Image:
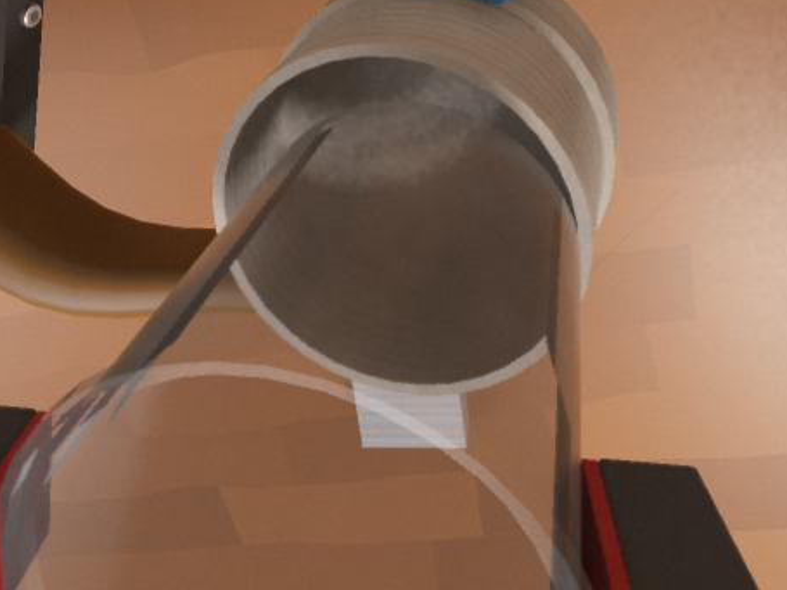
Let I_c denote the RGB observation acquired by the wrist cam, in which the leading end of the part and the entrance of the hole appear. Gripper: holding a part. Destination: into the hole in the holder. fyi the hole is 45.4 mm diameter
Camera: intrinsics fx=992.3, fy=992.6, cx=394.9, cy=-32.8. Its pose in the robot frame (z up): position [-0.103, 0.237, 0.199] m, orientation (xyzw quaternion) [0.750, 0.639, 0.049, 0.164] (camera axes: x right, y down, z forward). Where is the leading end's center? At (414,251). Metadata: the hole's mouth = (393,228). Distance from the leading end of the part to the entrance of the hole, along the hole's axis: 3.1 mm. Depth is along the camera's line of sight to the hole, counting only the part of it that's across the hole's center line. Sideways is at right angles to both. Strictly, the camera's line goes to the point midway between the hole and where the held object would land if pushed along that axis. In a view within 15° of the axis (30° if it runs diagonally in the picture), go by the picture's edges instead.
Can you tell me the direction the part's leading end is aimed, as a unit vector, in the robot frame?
[0.04, 0.08, -1.00]
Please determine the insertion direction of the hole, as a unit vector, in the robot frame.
[0.05, 0.11, -0.99]
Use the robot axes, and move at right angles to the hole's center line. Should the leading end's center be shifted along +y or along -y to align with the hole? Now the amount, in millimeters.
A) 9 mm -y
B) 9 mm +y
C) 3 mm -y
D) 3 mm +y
C
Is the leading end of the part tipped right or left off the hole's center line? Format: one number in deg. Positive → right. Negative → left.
-2
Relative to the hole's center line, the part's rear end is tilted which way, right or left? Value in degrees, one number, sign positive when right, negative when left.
2
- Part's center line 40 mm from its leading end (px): (319,519)
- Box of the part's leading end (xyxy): [259, 102, 580, 390]
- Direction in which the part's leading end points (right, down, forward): [0.22, -0.28, 0.93]
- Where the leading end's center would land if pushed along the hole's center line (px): (420,238)
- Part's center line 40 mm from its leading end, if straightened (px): (300,512)
